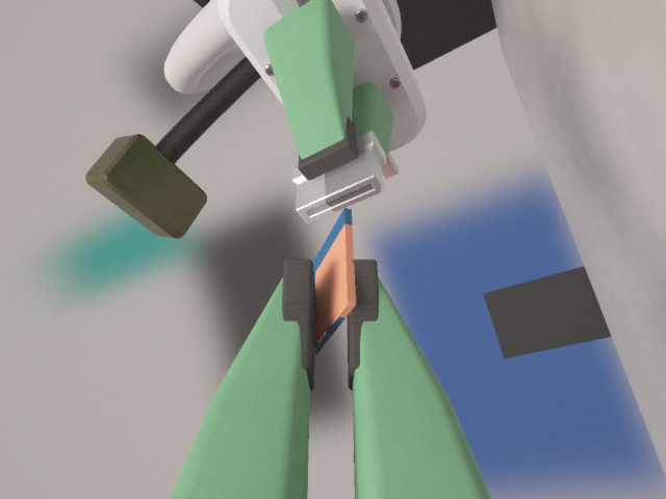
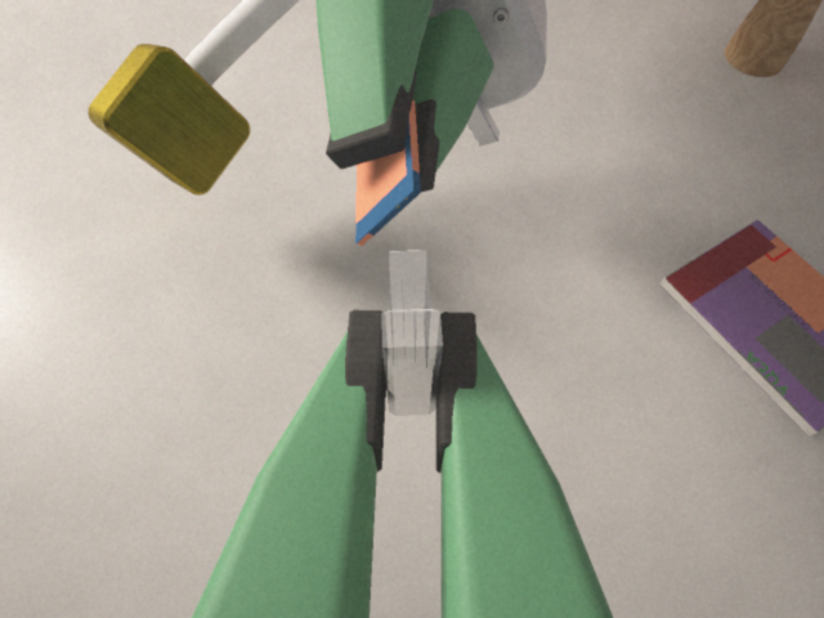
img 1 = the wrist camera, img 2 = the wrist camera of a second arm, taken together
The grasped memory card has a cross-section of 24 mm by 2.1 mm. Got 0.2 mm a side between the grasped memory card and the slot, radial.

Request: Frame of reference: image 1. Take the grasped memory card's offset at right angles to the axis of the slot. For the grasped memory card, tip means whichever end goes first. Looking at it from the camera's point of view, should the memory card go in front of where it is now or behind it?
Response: behind
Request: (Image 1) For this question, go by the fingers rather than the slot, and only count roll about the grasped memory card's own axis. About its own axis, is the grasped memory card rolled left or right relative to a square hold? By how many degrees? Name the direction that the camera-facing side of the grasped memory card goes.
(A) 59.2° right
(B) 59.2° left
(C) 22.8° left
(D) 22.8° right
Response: D
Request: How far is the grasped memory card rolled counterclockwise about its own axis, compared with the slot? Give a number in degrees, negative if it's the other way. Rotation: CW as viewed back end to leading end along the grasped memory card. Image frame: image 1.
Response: 37.8
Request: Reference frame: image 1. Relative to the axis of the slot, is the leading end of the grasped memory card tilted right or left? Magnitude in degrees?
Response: 0.0°
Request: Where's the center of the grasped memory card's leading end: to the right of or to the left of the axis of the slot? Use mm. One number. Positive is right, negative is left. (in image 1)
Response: -2.5
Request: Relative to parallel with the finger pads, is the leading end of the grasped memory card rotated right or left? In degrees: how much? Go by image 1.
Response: 0.0°
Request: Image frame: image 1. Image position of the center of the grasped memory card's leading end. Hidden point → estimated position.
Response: [331, 236]
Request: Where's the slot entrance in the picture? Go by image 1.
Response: [339, 201]
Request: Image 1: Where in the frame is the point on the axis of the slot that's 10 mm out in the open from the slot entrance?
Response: [339, 222]
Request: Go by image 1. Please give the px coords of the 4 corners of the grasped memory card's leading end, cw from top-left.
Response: [344, 207], [351, 209], [319, 262], [313, 260]
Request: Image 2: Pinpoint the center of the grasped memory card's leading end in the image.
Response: [386, 220]
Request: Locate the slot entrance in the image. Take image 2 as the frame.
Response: [408, 289]
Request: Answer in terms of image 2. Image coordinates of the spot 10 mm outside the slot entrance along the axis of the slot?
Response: [406, 253]
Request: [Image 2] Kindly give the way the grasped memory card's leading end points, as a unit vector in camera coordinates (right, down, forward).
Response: [0.04, 0.86, -0.51]
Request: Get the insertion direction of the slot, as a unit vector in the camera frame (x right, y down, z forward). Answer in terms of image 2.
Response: [0.04, 0.86, -0.51]
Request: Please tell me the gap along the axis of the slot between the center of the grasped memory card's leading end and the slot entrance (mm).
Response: 19.8 mm
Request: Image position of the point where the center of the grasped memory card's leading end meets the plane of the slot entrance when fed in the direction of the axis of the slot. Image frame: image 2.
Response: [387, 289]
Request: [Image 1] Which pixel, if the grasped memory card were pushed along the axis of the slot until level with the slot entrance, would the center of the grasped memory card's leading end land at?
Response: [331, 192]
